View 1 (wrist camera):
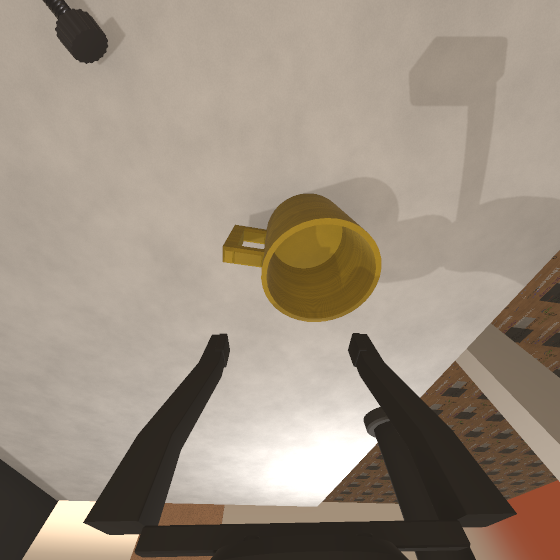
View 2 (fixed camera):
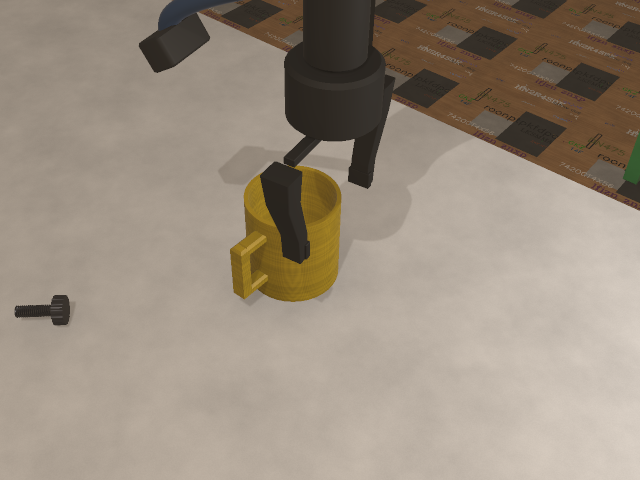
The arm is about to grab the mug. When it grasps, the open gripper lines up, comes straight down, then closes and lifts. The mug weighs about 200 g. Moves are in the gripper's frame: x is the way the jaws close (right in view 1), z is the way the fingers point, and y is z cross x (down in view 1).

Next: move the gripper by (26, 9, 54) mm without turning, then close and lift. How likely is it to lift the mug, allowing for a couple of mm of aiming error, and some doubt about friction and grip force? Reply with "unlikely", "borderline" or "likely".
unlikely

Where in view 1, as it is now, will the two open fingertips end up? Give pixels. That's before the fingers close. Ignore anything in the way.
(268, 304) and (357, 304)

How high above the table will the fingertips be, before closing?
42 mm

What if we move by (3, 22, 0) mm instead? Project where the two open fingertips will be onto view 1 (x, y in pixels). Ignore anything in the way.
(236, 362) and (348, 361)

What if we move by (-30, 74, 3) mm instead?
(205, 396) and (300, 396)
